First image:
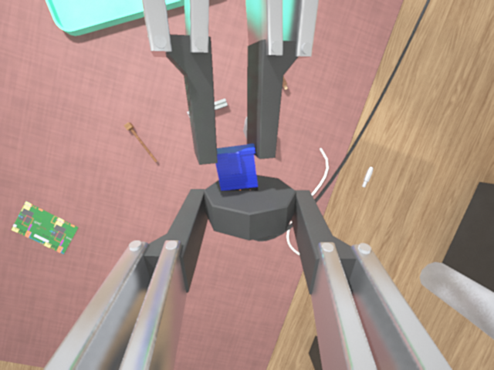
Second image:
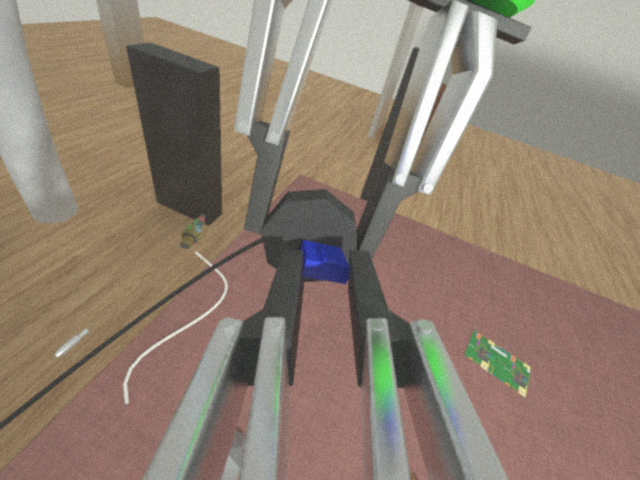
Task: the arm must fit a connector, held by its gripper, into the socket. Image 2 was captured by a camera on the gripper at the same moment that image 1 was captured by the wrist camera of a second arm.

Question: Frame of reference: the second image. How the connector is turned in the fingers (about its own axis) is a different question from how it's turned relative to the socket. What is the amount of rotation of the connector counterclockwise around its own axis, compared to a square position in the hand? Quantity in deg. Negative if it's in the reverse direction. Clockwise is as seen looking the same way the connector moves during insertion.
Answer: -17.0
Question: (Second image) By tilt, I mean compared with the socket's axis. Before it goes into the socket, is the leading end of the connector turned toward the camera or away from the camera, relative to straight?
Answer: away
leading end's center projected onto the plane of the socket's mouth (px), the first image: [239, 189]
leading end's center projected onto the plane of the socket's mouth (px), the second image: [320, 248]
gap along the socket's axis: 2.7 mm
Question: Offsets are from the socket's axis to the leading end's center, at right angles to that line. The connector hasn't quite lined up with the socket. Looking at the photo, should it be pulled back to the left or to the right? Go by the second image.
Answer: It should be pulled back to the left.
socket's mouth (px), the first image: [240, 187]
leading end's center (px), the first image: [239, 185]
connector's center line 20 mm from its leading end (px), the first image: [234, 153]
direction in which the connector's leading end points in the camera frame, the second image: [-0.14, -0.41, 0.90]
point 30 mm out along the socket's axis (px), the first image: [239, 137]
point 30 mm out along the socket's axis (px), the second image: [316, 285]
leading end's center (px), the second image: [320, 250]
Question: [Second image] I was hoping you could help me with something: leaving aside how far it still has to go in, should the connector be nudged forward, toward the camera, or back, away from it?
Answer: back
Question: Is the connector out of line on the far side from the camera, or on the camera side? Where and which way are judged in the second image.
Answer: On the camera side, 2.4 mm.
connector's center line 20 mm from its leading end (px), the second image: [325, 269]
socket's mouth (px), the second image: [318, 251]
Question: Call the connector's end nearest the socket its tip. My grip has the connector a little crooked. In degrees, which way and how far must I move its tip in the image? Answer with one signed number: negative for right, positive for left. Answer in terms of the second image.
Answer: -8.9°
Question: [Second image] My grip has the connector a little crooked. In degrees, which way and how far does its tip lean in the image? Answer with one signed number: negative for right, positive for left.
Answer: 8.9°
